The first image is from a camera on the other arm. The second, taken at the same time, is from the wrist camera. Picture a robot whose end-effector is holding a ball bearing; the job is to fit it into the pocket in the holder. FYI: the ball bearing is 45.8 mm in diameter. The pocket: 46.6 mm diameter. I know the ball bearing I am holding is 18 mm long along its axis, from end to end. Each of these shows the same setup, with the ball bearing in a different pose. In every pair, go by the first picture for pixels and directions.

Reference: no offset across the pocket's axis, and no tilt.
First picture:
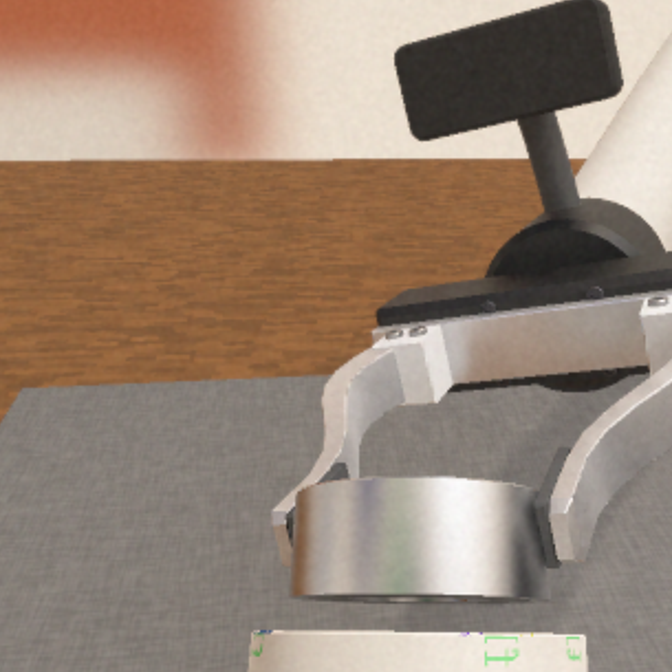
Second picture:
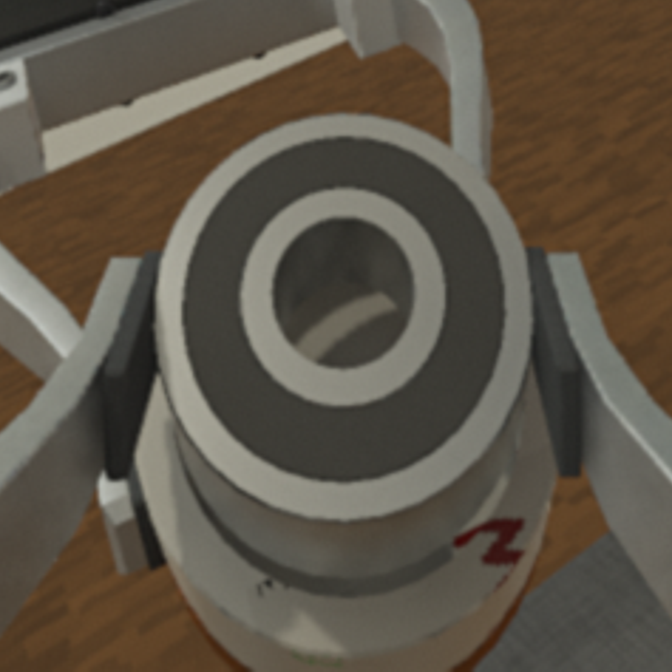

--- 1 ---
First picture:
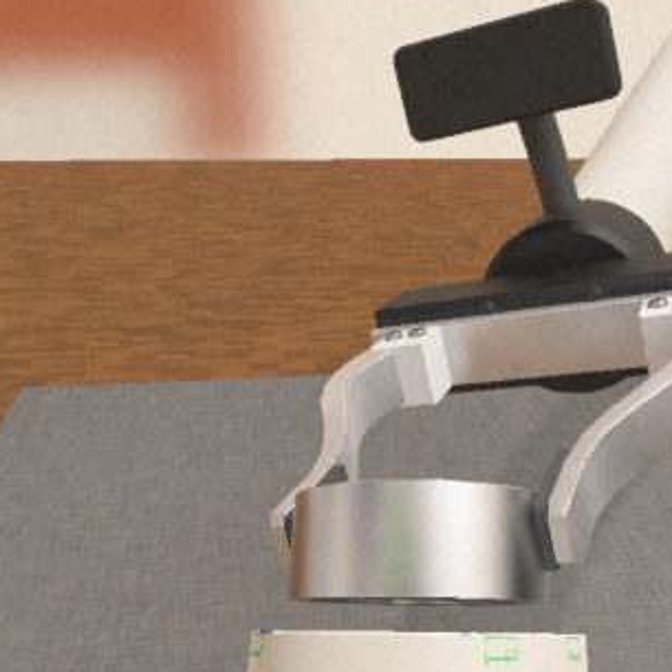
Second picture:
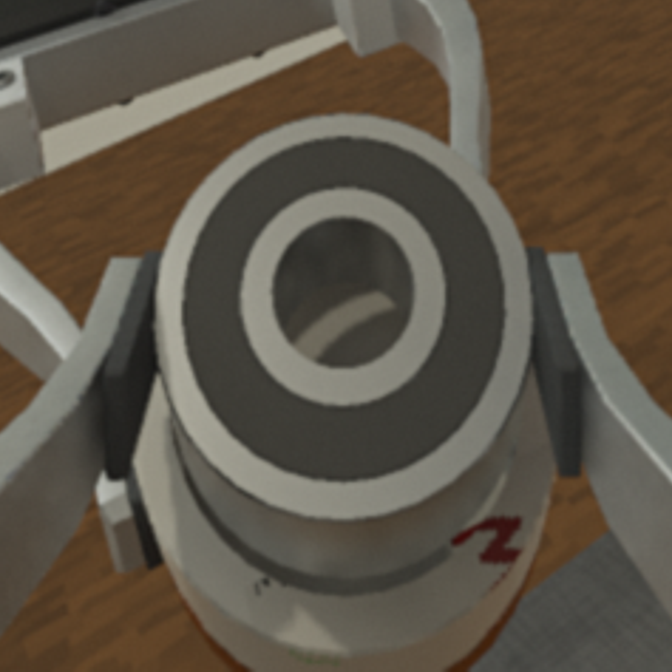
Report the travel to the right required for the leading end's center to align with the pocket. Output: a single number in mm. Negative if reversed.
0

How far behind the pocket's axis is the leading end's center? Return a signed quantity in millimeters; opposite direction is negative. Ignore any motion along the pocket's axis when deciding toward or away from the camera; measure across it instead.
0

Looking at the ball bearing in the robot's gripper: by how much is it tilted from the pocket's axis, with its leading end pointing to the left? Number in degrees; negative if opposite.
-0.1

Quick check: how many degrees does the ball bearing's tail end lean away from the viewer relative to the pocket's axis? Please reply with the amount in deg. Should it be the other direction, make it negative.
-0.2

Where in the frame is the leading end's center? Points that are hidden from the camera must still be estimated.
[418, 602]

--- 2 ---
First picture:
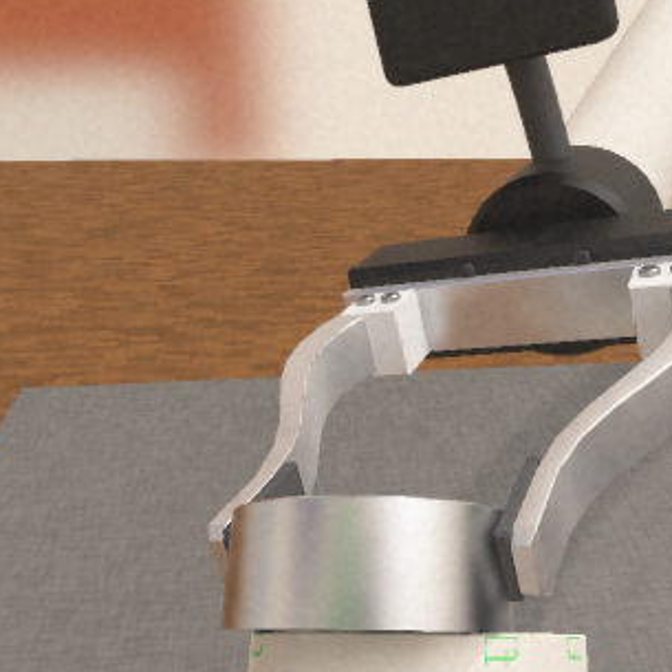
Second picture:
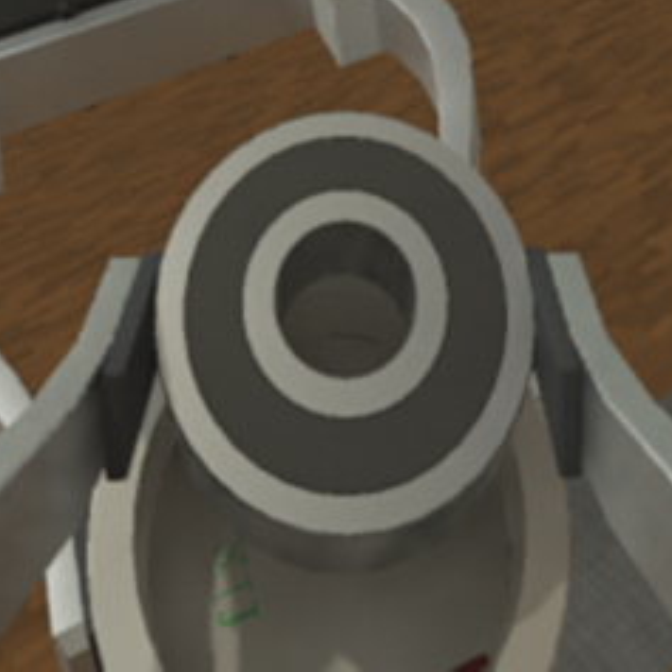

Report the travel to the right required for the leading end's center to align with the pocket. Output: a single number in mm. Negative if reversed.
8

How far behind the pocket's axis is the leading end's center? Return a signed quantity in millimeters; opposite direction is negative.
-14

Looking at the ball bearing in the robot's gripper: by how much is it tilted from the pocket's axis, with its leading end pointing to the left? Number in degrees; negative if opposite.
0.0

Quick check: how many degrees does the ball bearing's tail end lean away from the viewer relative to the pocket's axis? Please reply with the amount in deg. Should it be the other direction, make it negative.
0.0

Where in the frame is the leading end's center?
[368, 630]

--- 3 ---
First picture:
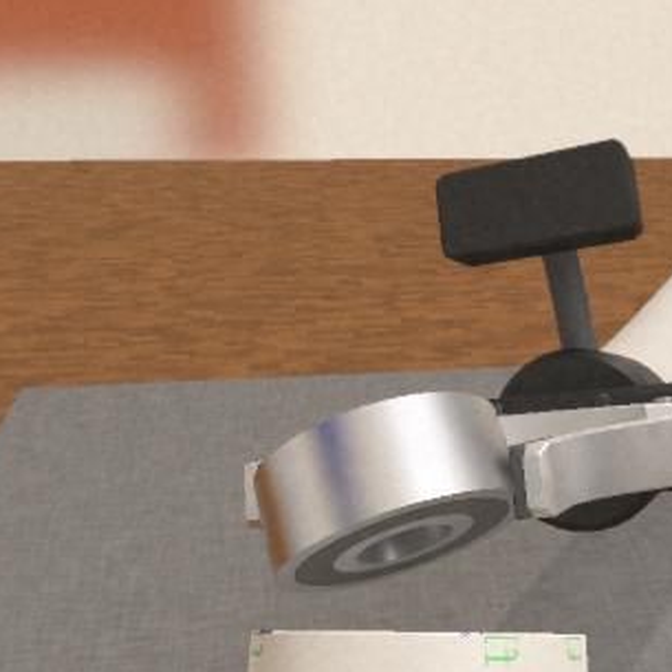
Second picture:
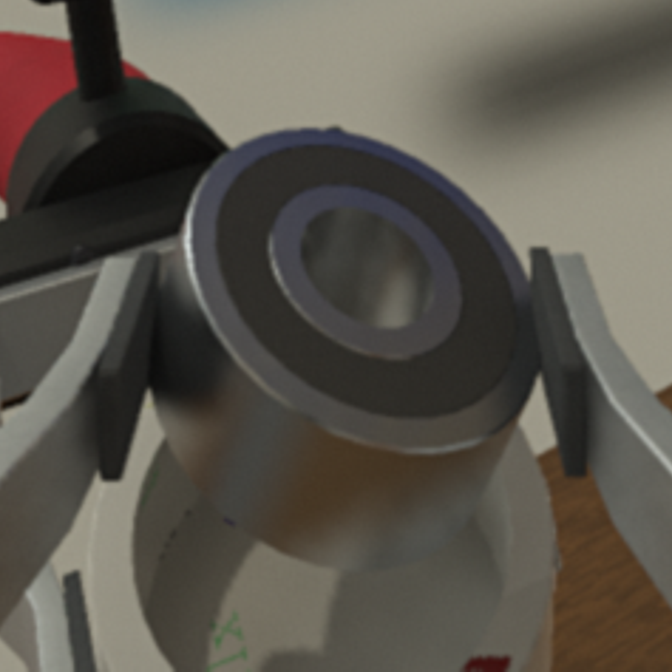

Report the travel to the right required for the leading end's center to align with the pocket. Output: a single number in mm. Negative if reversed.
3

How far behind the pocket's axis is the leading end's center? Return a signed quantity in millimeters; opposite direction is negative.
-6

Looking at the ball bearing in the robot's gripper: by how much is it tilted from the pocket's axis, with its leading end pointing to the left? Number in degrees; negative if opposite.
-18.1

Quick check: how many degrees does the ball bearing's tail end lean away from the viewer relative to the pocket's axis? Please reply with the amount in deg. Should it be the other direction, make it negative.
8.4

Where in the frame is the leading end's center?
[404, 544]

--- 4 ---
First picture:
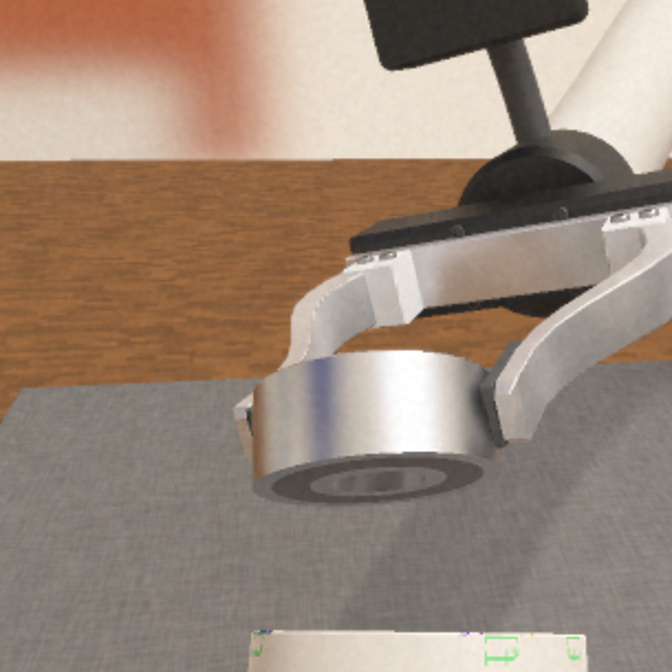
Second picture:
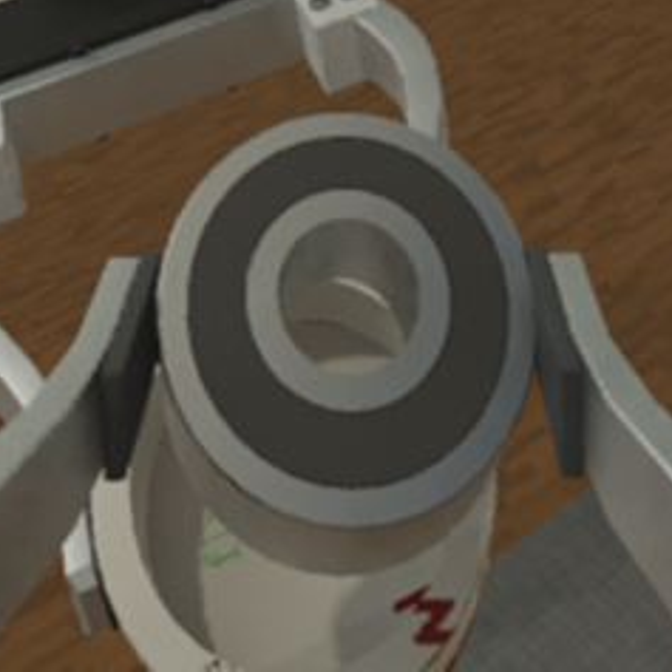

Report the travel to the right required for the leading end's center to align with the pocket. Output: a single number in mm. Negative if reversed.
8

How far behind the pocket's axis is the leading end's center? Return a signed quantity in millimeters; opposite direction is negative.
-1

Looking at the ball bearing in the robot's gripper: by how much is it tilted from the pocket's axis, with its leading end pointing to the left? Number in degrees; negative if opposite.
-5.4

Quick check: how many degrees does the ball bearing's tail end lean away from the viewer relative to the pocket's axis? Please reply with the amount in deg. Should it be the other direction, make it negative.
2.1

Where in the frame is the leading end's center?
[378, 482]

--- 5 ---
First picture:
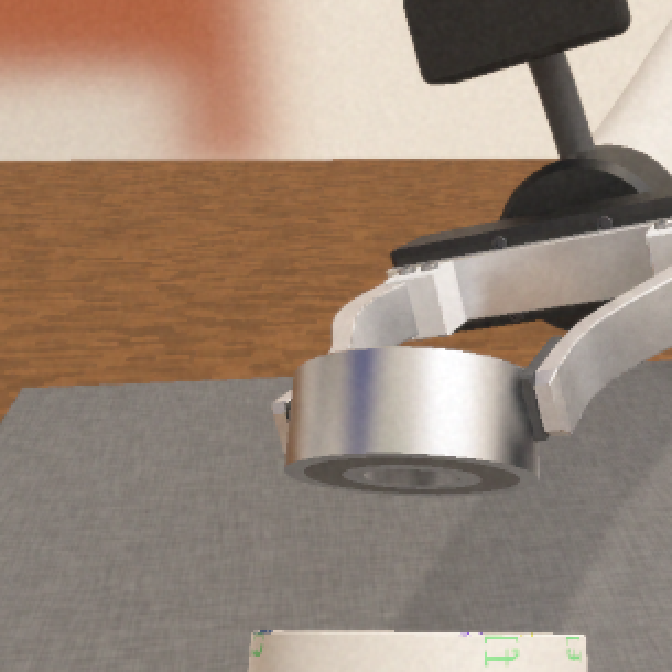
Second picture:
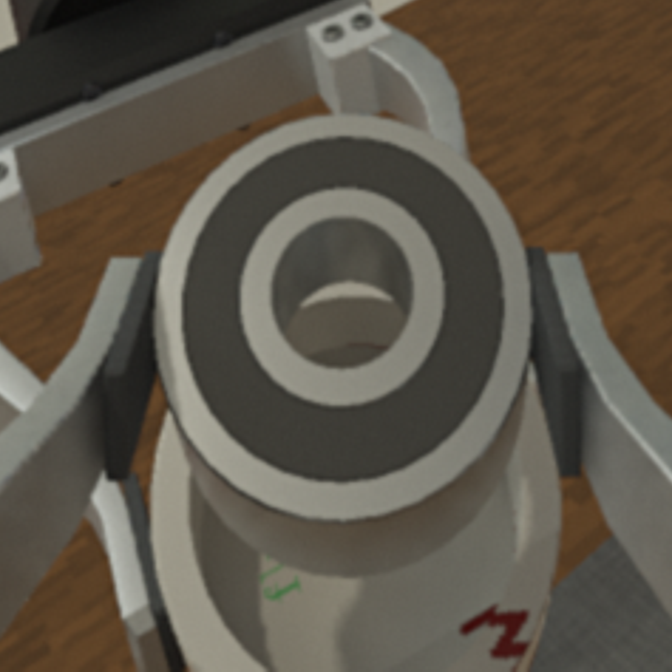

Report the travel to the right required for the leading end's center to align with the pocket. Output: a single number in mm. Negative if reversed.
2

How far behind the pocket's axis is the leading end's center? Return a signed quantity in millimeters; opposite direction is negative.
-4

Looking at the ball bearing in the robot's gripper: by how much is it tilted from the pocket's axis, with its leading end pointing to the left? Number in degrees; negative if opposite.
1.2

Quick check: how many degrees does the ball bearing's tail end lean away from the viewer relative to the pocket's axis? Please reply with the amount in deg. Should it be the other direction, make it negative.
-0.4

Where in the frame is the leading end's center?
[411, 477]
